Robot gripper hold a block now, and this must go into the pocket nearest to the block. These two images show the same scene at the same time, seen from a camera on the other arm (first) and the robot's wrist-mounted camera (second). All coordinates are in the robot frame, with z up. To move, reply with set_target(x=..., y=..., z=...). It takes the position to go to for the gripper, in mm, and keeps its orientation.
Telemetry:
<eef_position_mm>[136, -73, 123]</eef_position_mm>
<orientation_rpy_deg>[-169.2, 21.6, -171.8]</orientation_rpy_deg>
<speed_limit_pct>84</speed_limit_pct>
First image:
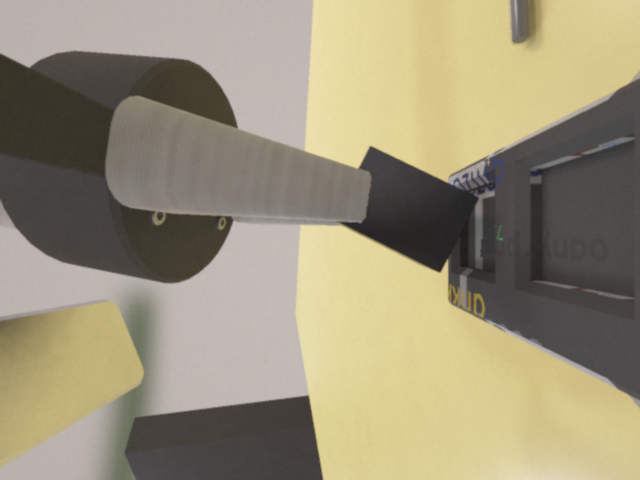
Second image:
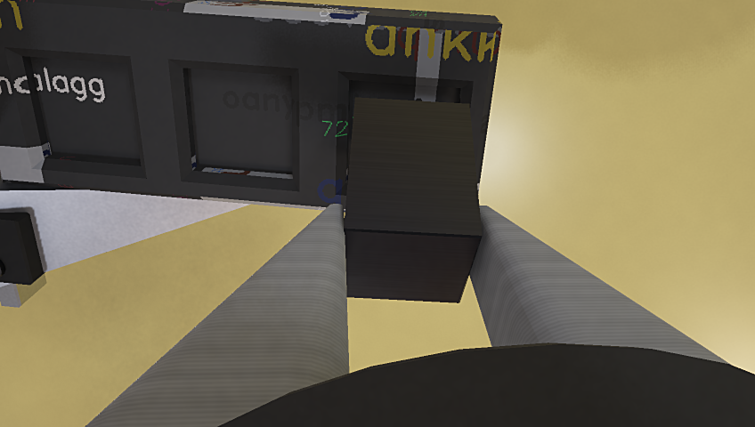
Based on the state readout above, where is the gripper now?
[136, -73, 123]
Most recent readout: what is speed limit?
84%
